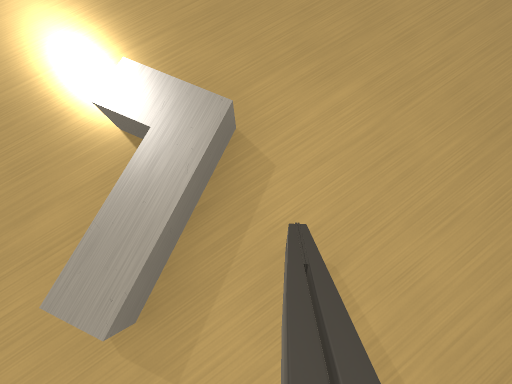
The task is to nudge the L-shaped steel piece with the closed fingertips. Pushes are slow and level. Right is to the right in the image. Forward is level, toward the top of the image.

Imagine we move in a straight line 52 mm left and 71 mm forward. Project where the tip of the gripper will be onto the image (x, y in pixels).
[193, 103]

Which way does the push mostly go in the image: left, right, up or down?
up

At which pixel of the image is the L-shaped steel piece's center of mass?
[155, 176]

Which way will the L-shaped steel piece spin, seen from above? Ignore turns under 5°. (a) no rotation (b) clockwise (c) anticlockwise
c
